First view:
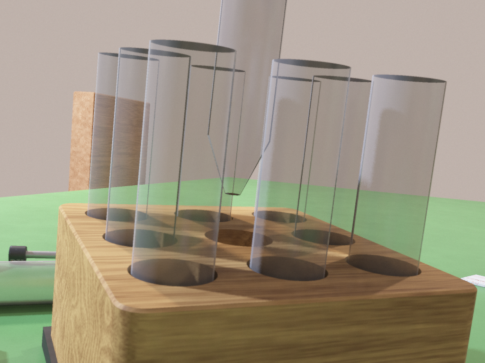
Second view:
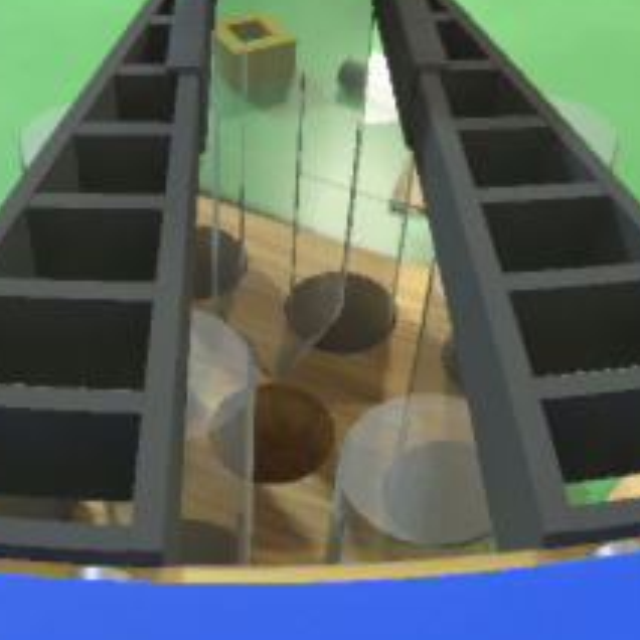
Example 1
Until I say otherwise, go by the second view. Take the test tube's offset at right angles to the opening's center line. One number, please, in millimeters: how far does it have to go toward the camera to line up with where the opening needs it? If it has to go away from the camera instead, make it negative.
+6 mm
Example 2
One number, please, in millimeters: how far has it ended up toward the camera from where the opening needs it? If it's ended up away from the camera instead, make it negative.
-6 mm
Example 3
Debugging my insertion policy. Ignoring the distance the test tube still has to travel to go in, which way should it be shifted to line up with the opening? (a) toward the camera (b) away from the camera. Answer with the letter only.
a
